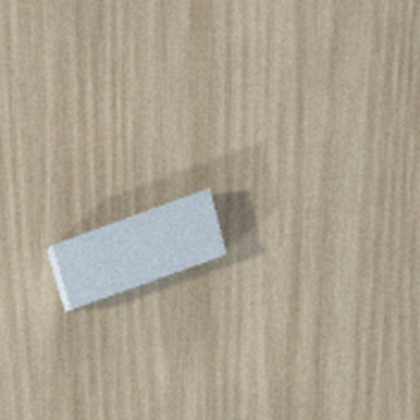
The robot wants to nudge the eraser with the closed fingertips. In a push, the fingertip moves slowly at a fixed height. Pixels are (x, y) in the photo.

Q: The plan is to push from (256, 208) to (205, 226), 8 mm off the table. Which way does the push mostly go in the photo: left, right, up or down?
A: left

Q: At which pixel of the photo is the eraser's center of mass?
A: (134, 252)

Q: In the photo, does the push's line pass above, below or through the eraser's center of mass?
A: Through it

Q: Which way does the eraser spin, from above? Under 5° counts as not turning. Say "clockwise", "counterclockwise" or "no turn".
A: no turn
